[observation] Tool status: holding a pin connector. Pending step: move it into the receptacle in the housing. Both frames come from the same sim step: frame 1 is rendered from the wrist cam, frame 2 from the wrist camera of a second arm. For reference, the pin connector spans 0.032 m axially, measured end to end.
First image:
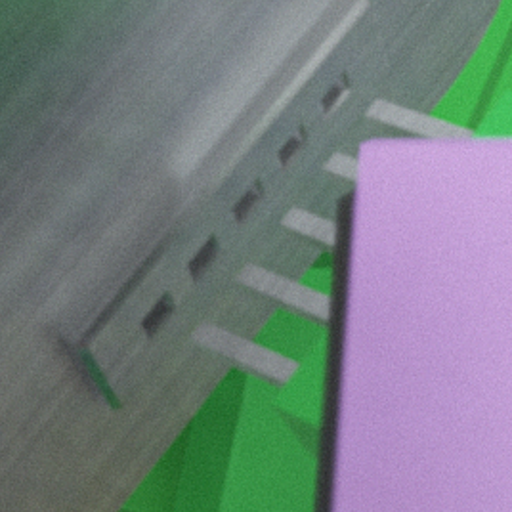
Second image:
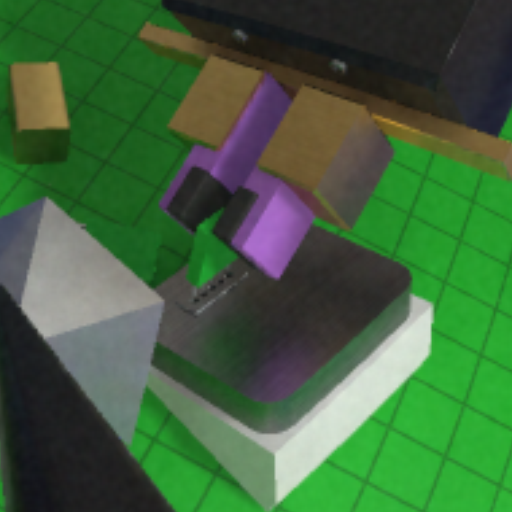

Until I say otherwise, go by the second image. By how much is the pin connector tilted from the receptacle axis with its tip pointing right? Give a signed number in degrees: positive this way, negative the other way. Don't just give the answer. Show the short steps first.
Tip at (210, 282)
10 mm back along its center line: (215, 261)
If it were straight, that would be at (207, 254)
The difference has a component of 7.9 px right
At about 3.57 px/mm, that's 7.9 / 3.57 = 2.2 mm
Its tail end leans asin(2.2 / 10) = 13° that way, so its tip points left
Final answer: -13
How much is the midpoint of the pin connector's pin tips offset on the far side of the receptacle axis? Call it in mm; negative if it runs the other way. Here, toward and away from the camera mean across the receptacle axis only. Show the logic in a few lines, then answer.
The second image: tip at (210, 282), receptacle at (212, 287)
The first image: tip at (290, 221), receptacle at (248, 203)
Let g be the gap along the axis, d the offset away from the second image's camera, and s the offset to the right in the second image
s ≈ -0.2 mm
In the second image it looks 1.6 mm out along the axis: 0.77 g + 0.64 d = 1.6
In the first image it looks -0.3 mm across the axis (down is positive): 0.85 d + 0.53 s = -0.3
Solving: g = 2.3 mm, d = -0.2 mm
Final answer: -0.2
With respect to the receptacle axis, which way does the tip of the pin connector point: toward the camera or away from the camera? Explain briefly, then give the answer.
Tip at (210, 282)
10 mm back along its center line: (215, 261)
If it were straight, that would be at (207, 254)
The difference has a component of 6.4 px toward the camera
At about 2.21 px/mm, that's 6.4 / 2.21 = 2.9 mm
Its tail end leans asin(2.9 / 10) = 17° that way, so its tip points away from the camera
Final answer: away
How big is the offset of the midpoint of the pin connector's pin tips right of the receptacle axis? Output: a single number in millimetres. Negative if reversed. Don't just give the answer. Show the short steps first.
Tip at (210, 282), receptacle at (212, 287)
Gap along the axis ≈ 2.3 mm
Pushed straight in, it lands at (211, 288)
Its miss has a component of 0.9 px left
Scale that way ≈ 3.46 px/mm
Offset = 0.9 / 3.46 = 0.3 mm
Final answer: -0.3
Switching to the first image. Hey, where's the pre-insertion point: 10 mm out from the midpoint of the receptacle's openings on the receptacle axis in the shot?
(416, 307)
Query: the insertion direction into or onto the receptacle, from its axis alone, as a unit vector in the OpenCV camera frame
[-0.82, -0.46, 0.34]
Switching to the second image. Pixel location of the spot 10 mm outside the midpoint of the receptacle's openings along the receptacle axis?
(208, 260)
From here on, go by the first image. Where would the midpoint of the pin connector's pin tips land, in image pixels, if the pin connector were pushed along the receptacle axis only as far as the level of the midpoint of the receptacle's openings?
(253, 198)
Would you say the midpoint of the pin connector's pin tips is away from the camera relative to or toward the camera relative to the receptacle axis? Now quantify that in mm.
away, 0.1 mm
